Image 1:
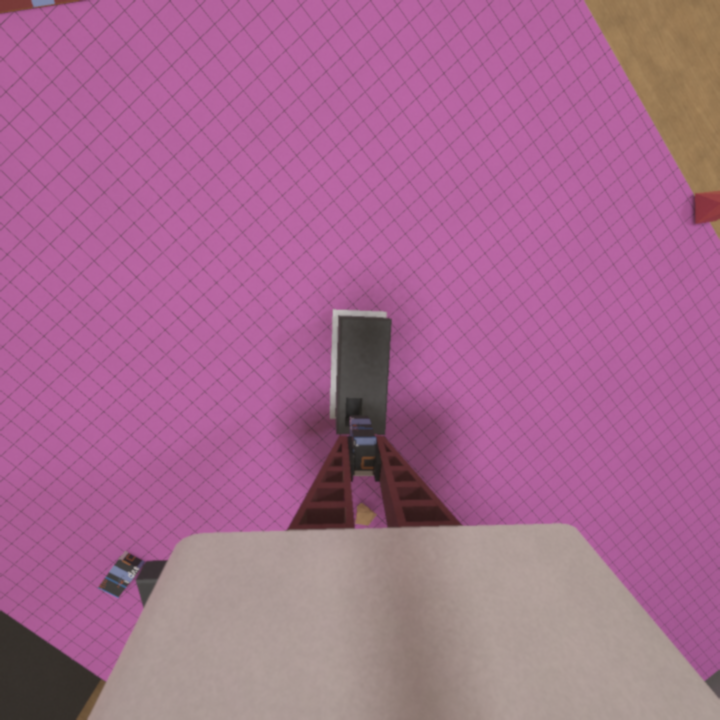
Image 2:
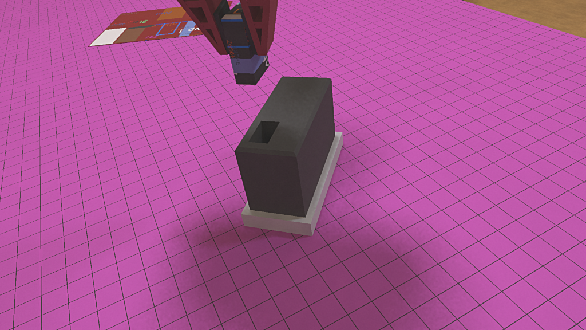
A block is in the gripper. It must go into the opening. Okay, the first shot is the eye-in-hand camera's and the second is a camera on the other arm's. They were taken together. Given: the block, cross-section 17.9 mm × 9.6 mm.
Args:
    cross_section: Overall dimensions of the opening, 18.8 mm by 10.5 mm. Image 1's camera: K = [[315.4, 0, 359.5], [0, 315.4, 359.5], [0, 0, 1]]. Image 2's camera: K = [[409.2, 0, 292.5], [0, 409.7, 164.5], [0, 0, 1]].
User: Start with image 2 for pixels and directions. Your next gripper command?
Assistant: It's lined up and straight, so slide it straight in.
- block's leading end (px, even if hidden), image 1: (358, 431)
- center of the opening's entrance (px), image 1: (353, 412)
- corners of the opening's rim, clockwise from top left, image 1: (345, 397), (362, 397), (361, 426), (344, 426)
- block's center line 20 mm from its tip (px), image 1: (362, 447)
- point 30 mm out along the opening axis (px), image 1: (357, 430)
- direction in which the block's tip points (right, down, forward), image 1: [-0.09, -0.16, 0.98]
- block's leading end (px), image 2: (253, 76)
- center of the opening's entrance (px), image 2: (264, 131)
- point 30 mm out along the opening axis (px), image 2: (253, 78)
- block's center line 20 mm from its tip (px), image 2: (245, 34)
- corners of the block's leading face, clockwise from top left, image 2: (252, 68), (267, 68), (255, 85), (239, 84)
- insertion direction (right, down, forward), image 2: [0.12, 0.77, 0.63]
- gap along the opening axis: 31.1 mm
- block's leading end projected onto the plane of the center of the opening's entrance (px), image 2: (264, 131)
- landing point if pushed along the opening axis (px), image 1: (354, 412)
